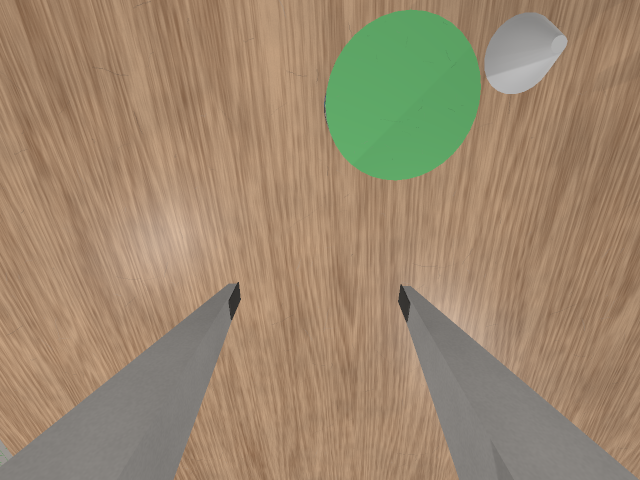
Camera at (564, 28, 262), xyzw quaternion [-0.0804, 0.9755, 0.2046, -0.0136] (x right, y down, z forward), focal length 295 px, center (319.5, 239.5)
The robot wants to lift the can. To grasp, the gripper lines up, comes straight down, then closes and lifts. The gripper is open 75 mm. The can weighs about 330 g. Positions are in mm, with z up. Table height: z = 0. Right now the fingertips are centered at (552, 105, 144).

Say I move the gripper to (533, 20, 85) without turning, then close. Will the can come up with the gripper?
Yes

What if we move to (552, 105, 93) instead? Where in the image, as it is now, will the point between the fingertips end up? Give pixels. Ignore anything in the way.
(320, 246)

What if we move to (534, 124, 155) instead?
(350, 342)

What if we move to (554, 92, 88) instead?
(320, 224)

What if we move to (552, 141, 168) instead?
(306, 388)

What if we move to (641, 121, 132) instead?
(143, 280)

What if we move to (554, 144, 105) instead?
(307, 306)

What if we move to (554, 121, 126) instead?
(312, 296)

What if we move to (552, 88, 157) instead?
(326, 274)
